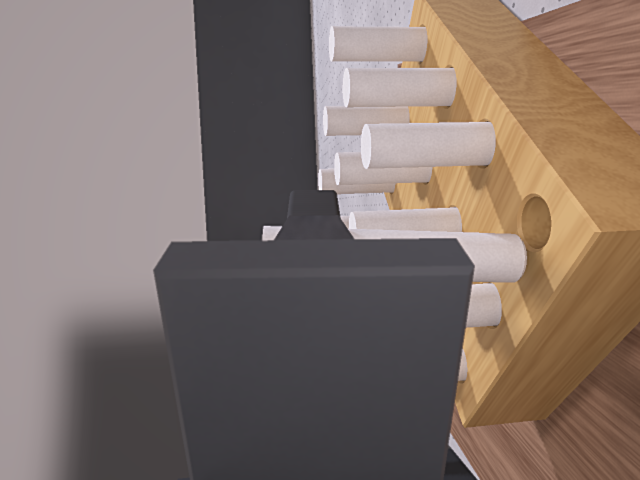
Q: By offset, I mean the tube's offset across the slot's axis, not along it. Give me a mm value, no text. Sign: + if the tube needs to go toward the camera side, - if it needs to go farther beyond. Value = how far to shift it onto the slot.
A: 6.4

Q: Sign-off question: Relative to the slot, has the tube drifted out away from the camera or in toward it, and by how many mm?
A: Out away from the camera, 6.4 mm

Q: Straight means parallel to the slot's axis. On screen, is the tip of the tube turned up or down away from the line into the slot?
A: down

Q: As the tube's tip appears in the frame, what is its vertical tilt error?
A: Tip tilted down

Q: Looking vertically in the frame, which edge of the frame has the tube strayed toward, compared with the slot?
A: The bottom edge

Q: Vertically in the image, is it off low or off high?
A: Low

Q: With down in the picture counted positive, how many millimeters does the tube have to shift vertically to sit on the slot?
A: -10.5 mm

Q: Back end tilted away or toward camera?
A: away

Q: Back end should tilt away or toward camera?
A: toward
